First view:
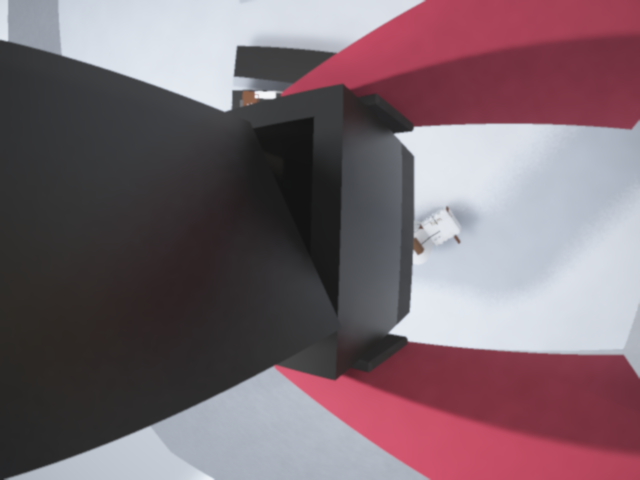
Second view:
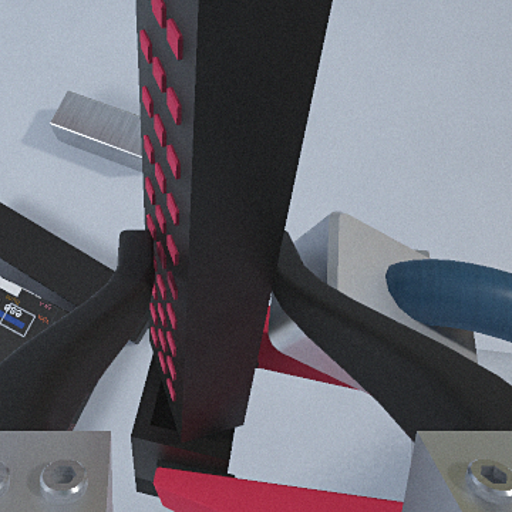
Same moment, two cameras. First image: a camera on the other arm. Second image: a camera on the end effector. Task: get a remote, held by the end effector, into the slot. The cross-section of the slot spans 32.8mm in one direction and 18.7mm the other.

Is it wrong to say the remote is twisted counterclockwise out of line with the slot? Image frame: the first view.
No

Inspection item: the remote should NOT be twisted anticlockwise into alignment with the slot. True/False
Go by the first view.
True

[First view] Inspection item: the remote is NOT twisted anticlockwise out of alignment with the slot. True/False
False

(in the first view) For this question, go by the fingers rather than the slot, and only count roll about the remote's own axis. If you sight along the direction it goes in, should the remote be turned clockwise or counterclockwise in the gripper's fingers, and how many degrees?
Clockwise, 15 degrees

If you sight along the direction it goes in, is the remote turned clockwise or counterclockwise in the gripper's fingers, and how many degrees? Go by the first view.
Counterclockwise, 15 degrees

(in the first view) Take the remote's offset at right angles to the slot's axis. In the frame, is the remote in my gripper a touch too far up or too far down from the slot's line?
down

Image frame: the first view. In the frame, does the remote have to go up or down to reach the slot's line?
It has to go up in the frame.

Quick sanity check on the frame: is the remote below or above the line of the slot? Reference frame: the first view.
Below
